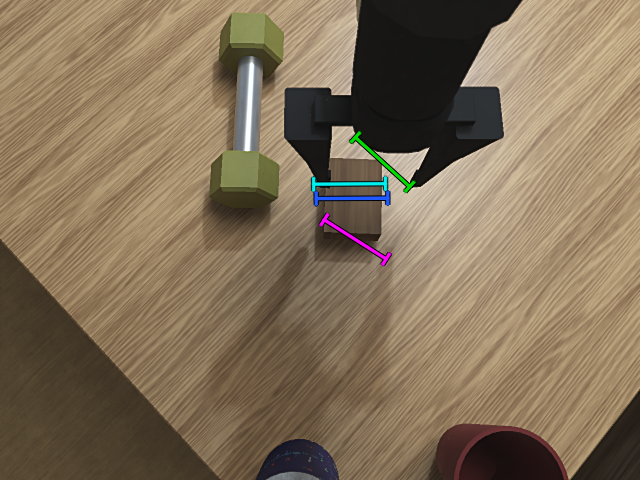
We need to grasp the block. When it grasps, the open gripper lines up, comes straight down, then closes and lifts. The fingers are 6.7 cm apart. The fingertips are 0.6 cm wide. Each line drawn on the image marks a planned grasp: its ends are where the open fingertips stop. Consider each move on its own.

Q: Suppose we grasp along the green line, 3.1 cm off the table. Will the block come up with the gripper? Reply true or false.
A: false

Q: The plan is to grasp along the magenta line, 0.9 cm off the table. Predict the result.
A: A finger hits the block on the way in.

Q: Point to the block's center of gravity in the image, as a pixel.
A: (352, 199)
